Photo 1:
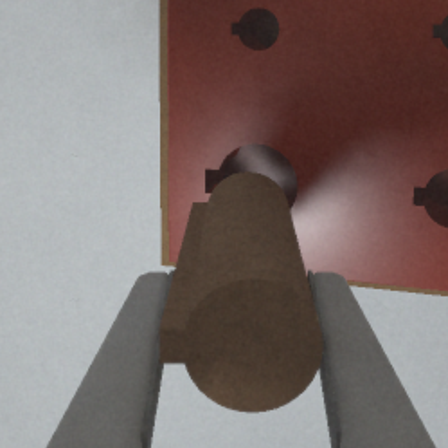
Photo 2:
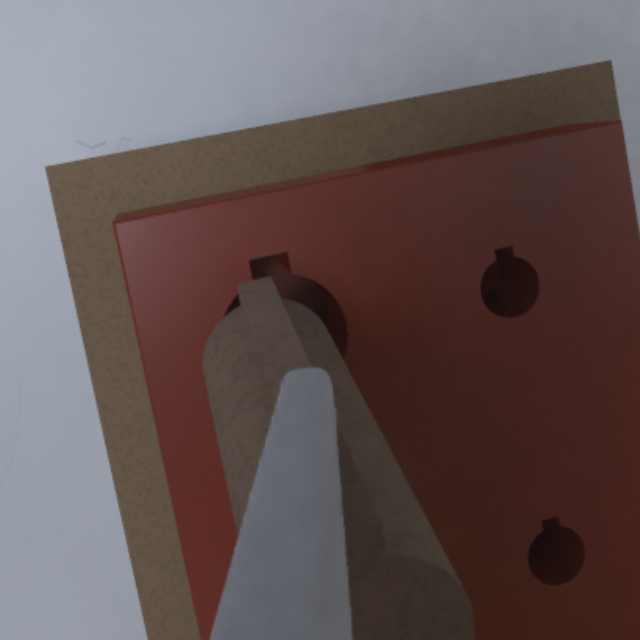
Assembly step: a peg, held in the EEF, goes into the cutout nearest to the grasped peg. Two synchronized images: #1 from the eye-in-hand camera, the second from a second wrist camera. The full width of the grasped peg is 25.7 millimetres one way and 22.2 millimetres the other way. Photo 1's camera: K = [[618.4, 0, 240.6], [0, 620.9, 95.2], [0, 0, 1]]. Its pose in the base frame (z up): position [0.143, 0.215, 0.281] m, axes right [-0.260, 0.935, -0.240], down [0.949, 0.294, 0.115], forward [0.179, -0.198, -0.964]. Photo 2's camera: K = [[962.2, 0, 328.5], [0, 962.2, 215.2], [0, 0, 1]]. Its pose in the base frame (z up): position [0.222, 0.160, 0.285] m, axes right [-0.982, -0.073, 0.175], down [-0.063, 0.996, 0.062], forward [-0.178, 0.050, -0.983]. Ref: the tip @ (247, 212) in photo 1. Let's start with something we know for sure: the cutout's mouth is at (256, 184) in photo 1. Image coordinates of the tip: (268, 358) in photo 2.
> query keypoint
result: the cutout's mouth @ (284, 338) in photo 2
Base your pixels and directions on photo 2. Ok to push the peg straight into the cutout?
No. Tilt the peg's rear end 3 deg left and 14 deg toward the top of the picture, pivoting on its tip. Shift the peg 4 mm right and 1 mm toward the top of the picture. Then slide it straight in.
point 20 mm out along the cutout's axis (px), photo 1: (239, 204)
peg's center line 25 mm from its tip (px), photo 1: (248, 246)
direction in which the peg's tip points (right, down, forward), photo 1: [0.00, -0.12, 0.99]
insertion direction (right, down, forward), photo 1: [0.24, -0.12, 0.96]
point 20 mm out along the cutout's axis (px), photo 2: (300, 361)
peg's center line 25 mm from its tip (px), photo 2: (295, 433)
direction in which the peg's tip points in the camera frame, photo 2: [-0.22, -0.30, 0.93]
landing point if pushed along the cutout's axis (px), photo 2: (260, 344)
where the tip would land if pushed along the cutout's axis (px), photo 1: (257, 199)
